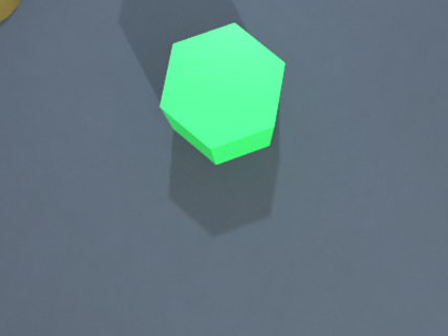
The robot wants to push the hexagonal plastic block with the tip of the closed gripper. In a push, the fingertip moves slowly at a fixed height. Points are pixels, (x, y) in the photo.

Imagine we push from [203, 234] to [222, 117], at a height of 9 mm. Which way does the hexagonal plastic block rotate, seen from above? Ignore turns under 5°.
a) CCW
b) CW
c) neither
c
